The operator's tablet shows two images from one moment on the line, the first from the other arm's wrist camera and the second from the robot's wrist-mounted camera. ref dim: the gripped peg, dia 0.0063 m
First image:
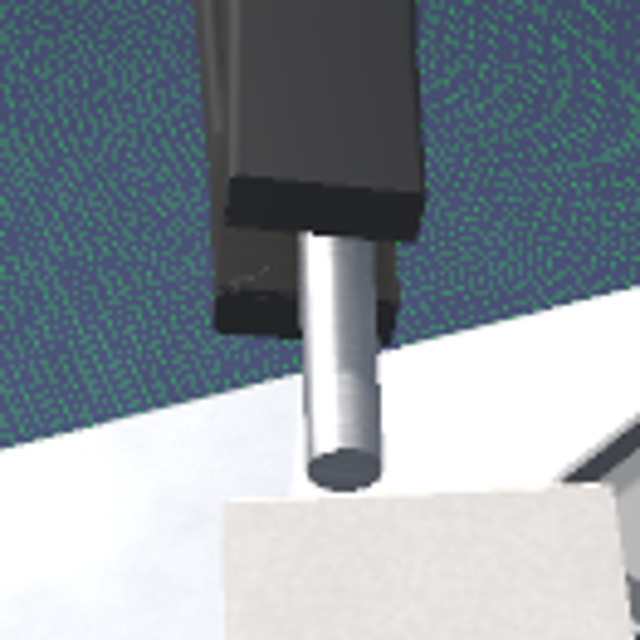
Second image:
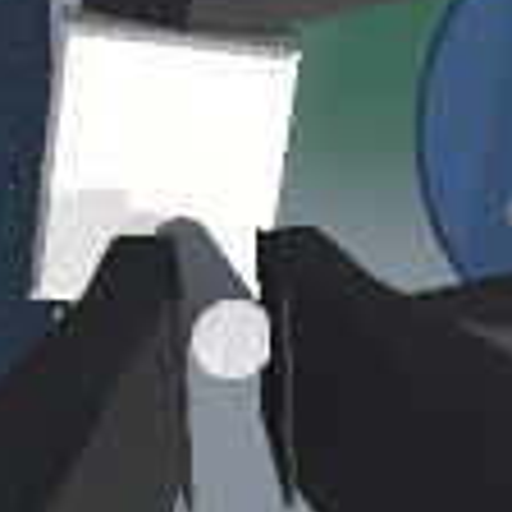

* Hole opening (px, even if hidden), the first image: (326, 583)
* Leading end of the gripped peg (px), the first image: (344, 470)
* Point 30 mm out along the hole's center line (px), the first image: (314, 293)
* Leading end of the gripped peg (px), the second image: (180, 249)
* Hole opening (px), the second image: (147, 244)
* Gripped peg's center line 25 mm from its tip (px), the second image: (223, 321)
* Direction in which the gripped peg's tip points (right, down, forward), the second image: [-0.12, -0.28, 0.95]
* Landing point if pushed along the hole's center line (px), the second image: (173, 228)
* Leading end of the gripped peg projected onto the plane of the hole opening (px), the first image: (349, 565)
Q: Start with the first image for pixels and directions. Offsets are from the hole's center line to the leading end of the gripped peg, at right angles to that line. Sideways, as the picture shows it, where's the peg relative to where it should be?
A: Too far right
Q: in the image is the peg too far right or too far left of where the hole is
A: too far right
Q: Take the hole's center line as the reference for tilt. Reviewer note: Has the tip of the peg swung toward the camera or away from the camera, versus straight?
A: The tip has swung 3° away from the camera.
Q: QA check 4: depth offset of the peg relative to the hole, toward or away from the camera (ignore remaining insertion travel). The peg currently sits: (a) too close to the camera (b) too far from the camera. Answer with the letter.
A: a
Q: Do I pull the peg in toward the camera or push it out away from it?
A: Push it out away from the camera, 3 mm.
